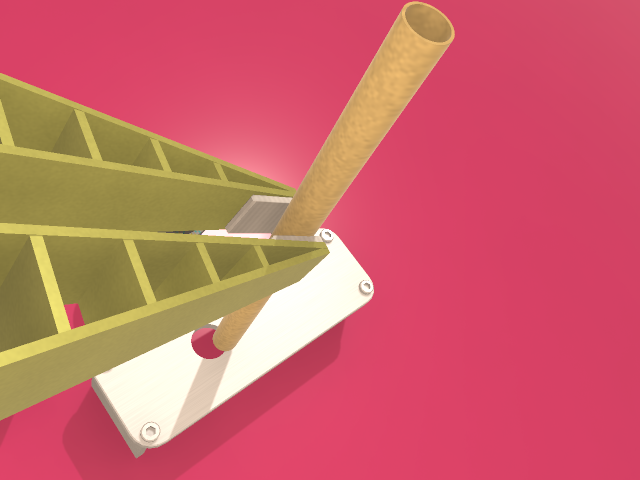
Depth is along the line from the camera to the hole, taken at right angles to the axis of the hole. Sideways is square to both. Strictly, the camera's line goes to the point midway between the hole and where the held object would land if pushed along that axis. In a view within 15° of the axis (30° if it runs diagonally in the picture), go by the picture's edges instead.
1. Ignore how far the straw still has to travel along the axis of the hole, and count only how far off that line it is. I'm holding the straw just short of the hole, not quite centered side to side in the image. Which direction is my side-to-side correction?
Leftward.

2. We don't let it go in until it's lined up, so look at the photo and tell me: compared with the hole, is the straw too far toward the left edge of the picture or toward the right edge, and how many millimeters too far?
Toward the right edge, 4.4 mm

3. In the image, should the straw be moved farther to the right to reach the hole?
No
